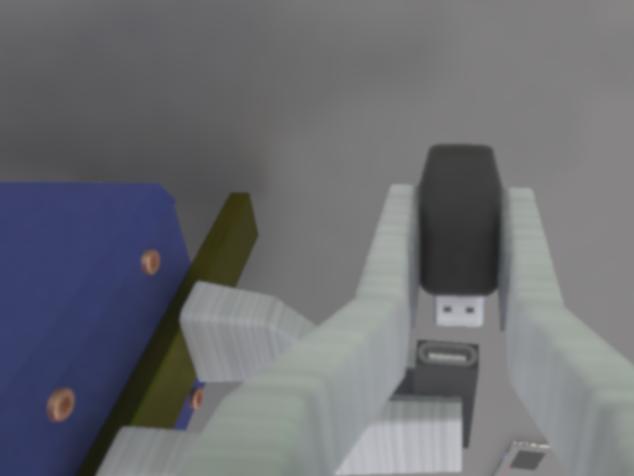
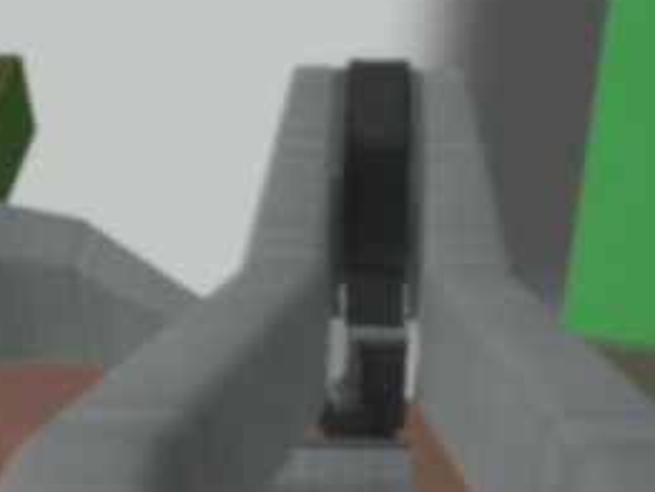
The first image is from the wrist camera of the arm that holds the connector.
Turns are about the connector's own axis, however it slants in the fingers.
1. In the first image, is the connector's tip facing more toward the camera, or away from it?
Away
